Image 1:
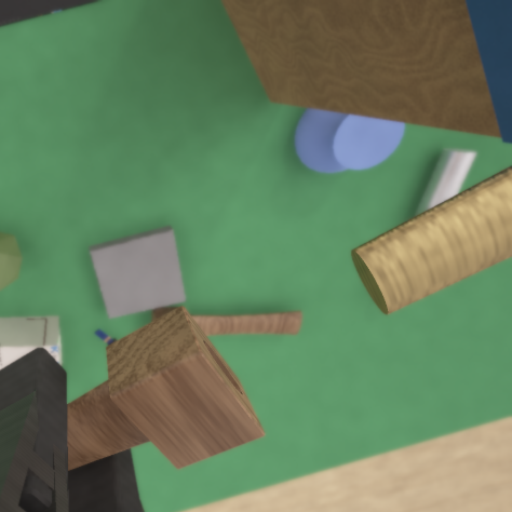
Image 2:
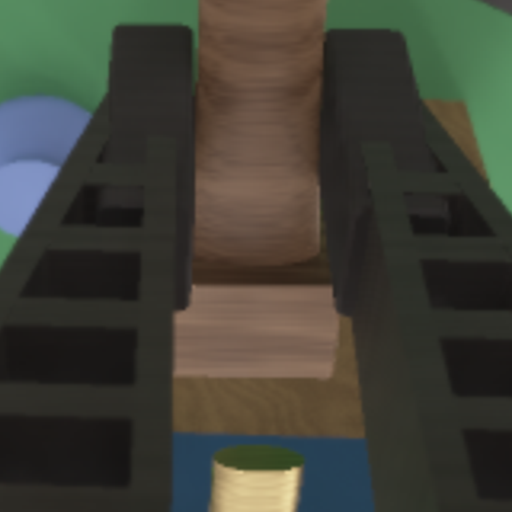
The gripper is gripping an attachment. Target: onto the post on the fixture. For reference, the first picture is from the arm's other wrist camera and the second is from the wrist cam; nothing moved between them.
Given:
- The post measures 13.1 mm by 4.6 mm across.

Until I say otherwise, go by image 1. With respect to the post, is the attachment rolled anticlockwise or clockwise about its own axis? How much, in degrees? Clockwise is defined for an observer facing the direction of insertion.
0°
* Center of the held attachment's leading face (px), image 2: [245, 339]
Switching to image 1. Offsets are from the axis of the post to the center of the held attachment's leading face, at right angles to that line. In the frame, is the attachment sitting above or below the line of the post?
Below
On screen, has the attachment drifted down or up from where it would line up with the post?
Down
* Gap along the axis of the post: 24.3 mm
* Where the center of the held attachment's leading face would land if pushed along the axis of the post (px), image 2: [236, 452]
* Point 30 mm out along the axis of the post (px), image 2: [273, 315]
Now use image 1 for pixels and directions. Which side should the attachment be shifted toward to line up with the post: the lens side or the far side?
the lens side
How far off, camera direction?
2.8 mm too far from the camera.
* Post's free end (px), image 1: [369, 283]
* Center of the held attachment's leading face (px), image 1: [223, 367]
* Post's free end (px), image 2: [258, 458]
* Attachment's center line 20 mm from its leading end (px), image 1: [123, 414]
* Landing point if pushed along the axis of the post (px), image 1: [372, 295]
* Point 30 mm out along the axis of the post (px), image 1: [185, 374]
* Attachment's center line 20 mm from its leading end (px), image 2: [251, 223]
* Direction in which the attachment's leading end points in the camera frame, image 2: [0.02, 0.82, 0.57]
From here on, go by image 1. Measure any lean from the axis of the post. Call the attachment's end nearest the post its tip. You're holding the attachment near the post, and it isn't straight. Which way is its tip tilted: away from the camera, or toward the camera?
toward
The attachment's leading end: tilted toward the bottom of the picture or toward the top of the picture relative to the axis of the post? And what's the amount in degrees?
1° down
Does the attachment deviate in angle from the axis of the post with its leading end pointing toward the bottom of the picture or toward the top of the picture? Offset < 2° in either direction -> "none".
none
